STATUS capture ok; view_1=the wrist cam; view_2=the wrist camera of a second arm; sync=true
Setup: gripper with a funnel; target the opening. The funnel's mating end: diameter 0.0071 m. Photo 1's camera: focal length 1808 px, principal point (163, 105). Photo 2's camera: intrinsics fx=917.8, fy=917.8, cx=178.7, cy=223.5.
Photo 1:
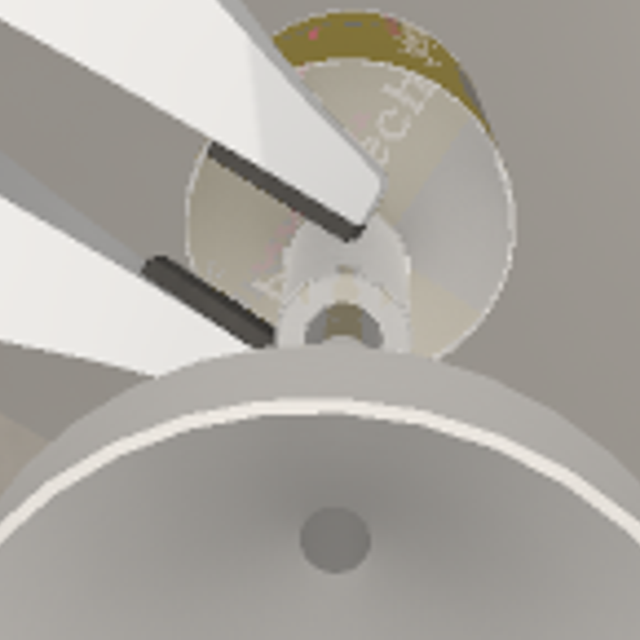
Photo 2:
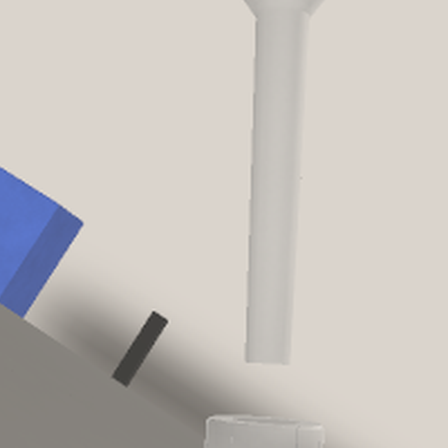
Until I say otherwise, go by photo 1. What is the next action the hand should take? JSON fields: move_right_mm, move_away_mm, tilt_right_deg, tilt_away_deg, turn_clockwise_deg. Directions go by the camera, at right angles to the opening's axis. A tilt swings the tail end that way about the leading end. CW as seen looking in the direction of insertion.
{"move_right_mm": 0.0, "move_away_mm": 0.0, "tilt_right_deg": 0, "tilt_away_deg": 0, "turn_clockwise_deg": 0}
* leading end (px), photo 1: (342, 361)
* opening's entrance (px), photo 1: (343, 341)
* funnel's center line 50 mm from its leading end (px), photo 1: (334, 563)
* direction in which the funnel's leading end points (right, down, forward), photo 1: [0.11, -0.17, 0.98]
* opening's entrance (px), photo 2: (264, 420)
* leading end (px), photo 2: (267, 363)
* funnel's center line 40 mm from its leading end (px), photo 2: (280, 57)
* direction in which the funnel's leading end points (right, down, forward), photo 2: [-0.06, 0.99, -0.13]
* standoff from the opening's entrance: 7.1 mm
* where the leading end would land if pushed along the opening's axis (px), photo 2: (265, 420)
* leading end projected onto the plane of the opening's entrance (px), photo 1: (343, 341)
